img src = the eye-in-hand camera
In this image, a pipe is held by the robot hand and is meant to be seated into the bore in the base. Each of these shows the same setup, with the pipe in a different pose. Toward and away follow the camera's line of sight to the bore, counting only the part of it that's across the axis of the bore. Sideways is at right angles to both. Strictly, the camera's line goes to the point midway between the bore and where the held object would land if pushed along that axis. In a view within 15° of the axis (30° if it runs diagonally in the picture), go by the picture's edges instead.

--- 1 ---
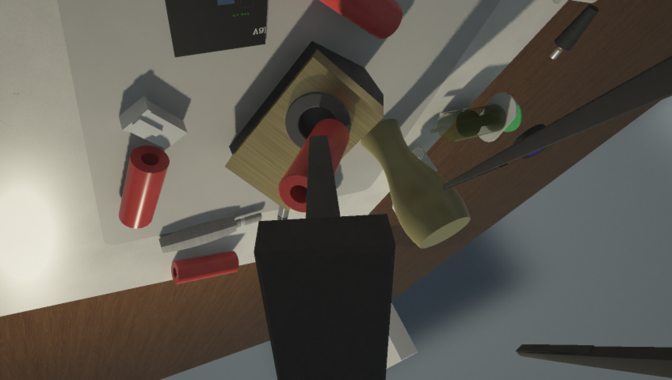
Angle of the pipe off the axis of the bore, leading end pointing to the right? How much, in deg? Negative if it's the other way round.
7.1
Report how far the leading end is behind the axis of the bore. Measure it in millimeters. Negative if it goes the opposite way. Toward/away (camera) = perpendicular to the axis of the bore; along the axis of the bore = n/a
2.1
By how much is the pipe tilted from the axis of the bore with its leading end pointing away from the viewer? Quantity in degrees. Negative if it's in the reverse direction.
-2.1
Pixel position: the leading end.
(331, 136)
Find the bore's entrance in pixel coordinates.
(317, 125)
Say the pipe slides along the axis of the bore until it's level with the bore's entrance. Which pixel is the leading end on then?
(331, 133)
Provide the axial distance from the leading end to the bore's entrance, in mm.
3.2 mm

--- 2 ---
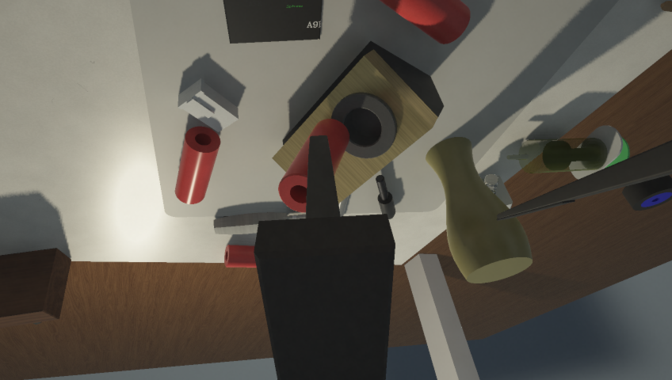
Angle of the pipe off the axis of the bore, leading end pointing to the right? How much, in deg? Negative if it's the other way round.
-8.9
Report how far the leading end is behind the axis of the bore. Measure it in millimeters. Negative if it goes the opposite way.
14.7
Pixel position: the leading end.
(331, 136)
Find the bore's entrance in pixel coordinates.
(362, 127)
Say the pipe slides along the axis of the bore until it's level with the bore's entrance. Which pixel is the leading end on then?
(332, 134)
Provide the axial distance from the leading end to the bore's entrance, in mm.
1.9 mm

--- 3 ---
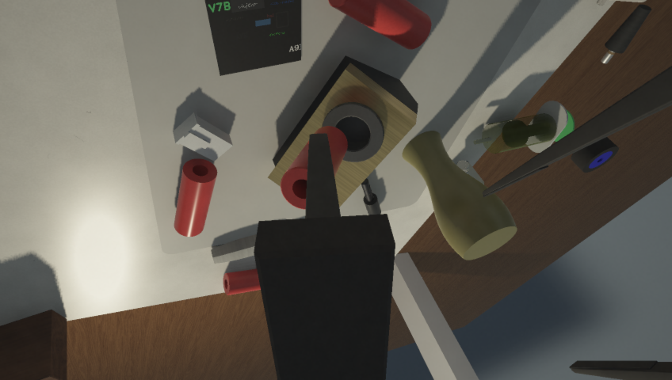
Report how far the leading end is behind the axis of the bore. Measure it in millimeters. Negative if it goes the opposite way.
4.9
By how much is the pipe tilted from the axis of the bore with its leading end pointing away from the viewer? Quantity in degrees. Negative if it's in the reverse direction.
4.3
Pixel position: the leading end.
(329, 143)
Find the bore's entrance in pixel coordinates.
(352, 134)
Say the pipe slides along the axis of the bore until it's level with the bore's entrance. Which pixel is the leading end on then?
(334, 134)
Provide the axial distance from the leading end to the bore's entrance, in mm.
12.1 mm

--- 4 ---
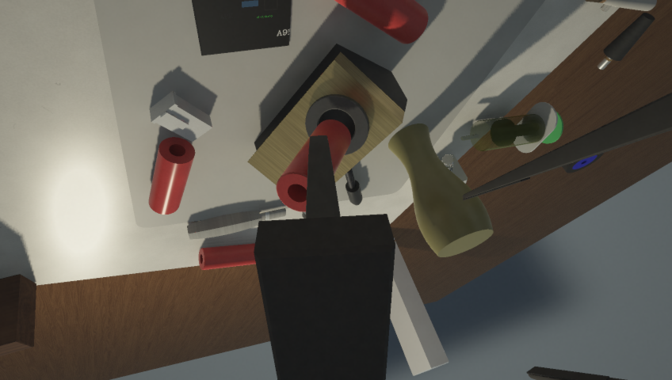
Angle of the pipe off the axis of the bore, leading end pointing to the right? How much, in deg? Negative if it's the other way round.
2.2
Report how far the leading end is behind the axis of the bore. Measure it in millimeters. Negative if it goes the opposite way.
2.5
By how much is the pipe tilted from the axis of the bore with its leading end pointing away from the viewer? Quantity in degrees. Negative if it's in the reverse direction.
0.0
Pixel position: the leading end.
(332, 137)
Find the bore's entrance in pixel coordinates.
(336, 127)
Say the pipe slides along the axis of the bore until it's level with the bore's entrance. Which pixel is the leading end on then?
(335, 131)
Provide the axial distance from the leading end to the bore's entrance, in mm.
6.2 mm

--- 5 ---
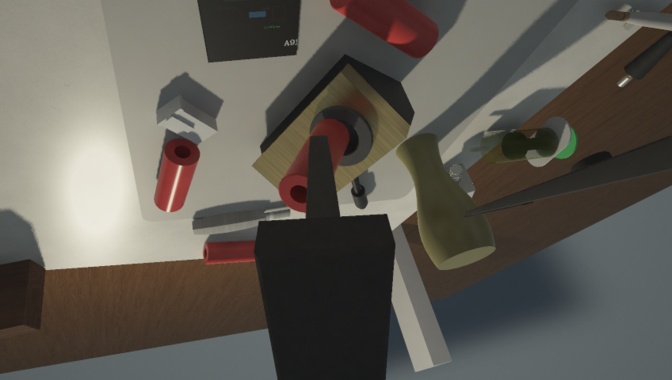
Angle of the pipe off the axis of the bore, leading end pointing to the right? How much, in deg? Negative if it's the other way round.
-2.6
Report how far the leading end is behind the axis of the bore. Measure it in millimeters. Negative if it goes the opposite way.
-0.3
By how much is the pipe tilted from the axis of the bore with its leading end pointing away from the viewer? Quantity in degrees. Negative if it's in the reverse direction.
2.4
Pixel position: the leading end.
(331, 136)
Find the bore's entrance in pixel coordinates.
(340, 138)
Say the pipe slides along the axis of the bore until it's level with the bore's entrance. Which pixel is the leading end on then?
(332, 133)
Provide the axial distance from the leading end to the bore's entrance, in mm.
3.1 mm

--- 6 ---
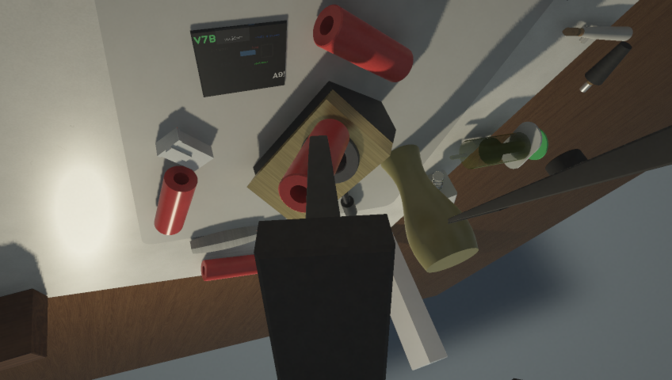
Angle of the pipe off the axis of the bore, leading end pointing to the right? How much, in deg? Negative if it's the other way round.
0.4
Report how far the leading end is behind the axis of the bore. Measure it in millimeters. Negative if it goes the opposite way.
-19.1
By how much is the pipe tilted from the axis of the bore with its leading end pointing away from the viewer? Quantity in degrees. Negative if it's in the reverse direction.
0.7
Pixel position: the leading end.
(331, 136)
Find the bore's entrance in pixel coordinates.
(329, 158)
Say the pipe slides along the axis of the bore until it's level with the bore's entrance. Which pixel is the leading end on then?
(335, 127)
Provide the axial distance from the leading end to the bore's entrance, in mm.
9.4 mm

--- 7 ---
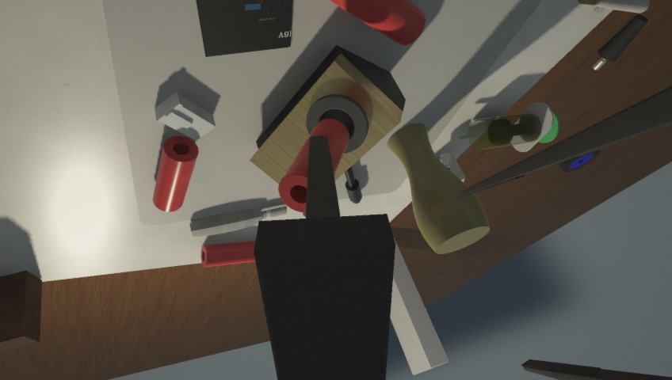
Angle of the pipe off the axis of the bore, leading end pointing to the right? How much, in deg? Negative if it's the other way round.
0.0
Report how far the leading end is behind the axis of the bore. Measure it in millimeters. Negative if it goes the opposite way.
0.0
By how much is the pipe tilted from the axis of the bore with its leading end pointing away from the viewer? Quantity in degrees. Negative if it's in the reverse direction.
0.0
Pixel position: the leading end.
(331, 136)
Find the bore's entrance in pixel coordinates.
(336, 126)
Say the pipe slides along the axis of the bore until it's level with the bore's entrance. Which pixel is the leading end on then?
(336, 126)
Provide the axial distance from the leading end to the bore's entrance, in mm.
11.6 mm

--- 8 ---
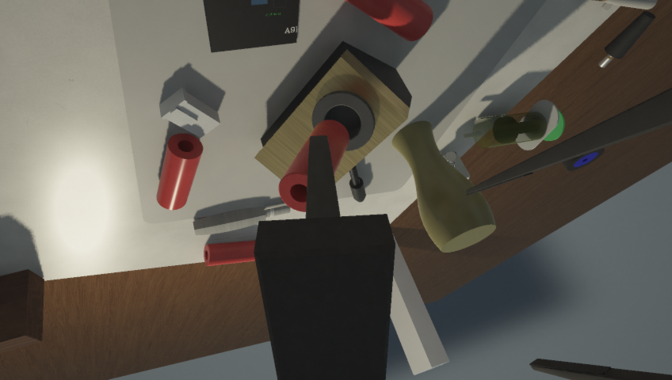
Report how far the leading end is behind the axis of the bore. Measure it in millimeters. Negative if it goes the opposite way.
4.1
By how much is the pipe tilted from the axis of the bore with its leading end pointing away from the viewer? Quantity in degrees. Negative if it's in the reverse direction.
1.2
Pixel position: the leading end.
(330, 137)
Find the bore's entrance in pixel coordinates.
(342, 123)
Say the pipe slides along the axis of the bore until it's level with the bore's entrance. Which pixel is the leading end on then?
(335, 127)
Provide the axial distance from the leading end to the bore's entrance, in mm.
11.5 mm
